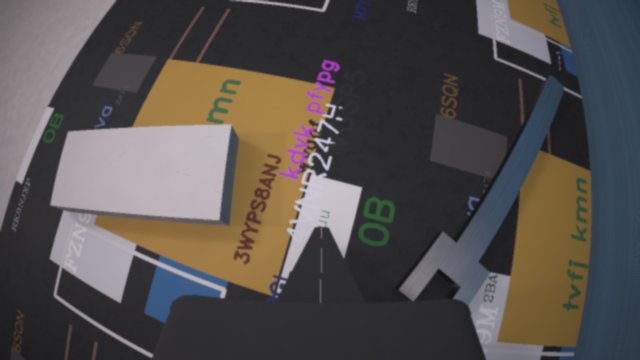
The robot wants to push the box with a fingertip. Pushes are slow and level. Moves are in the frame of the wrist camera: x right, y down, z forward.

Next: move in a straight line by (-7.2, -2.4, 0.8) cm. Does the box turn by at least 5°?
No.

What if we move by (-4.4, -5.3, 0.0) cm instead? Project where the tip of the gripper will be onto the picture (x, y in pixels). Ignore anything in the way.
(244, 138)

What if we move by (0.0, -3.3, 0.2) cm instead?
(321, 172)

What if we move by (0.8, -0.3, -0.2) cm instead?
(335, 225)
